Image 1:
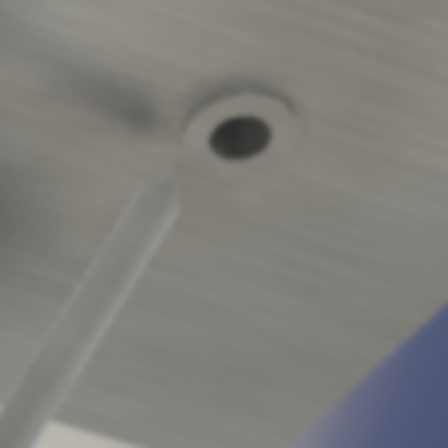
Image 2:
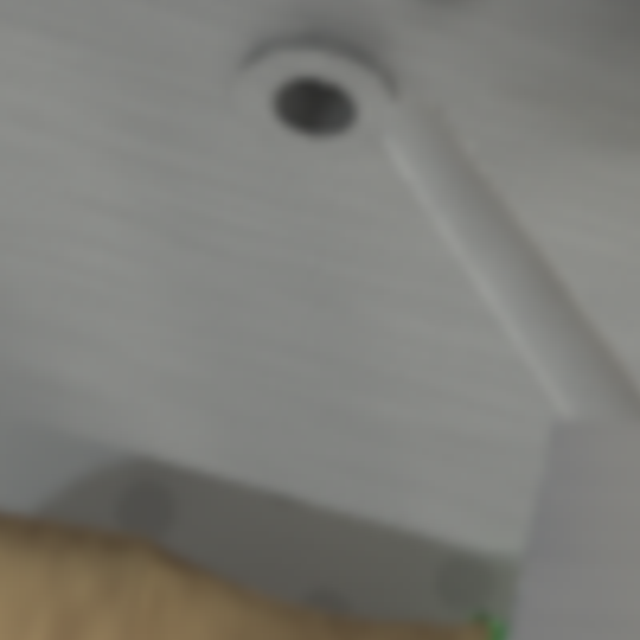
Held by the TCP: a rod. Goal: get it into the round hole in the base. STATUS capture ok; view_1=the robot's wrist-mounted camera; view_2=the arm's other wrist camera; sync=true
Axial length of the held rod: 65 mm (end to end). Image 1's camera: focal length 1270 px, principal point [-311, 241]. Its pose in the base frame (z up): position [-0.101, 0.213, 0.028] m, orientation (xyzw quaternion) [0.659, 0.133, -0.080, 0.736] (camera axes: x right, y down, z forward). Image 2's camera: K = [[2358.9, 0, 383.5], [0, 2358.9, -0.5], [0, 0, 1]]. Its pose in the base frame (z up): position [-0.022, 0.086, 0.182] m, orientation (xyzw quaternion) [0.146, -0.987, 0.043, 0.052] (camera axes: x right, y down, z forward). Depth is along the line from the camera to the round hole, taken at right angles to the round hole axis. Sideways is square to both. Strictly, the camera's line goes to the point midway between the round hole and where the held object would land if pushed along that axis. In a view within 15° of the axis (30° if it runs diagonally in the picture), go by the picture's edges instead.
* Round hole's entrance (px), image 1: [240, 138]
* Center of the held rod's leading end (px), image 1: [169, 183]
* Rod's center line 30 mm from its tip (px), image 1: [37, 394]
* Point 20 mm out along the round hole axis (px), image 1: [272, 269]
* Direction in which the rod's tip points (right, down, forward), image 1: [0.58, -0.73, 0.36]
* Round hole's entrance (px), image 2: [314, 107]
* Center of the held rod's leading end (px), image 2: [401, 109]
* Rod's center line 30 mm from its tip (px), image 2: [573, 356]
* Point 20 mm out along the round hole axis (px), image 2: [264, 327]
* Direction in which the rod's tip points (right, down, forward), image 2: [-0.33, -0.45, 0.83]
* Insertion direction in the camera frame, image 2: [0.15, -0.69, 0.71]
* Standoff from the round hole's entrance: 3 mm
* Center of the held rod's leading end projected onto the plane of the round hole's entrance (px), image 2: [407, 74]
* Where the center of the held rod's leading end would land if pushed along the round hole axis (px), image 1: [165, 163]
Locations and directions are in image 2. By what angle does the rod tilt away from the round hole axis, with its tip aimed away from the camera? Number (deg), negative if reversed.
21
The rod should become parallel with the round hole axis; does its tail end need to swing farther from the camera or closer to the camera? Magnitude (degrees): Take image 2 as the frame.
Farther, 21°
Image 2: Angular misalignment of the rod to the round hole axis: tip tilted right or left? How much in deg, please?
Left, 25°
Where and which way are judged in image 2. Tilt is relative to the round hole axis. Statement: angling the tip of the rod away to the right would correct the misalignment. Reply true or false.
true
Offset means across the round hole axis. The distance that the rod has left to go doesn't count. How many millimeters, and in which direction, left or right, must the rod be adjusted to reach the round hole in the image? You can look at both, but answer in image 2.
6 mm, left
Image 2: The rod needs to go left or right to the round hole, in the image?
Left
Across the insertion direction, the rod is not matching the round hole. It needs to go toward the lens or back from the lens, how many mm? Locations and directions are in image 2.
Back from the lens, 5 mm.
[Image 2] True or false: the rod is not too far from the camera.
True
